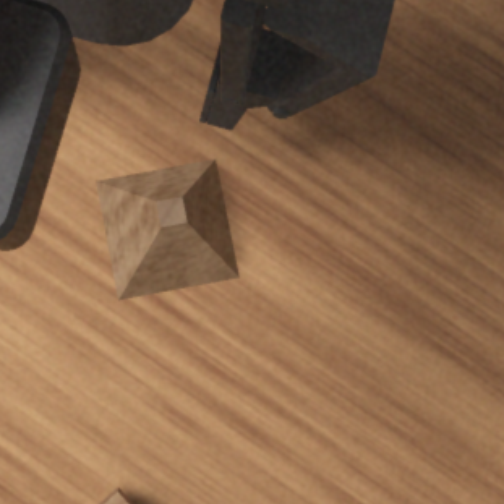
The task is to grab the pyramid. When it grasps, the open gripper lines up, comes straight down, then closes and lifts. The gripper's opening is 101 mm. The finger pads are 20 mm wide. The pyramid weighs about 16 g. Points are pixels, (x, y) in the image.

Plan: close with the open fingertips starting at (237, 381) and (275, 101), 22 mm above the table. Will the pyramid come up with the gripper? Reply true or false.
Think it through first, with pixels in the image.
Way in: clear.
Between the pads: nothing. They close 9 mm to the side of it.
Answer: false
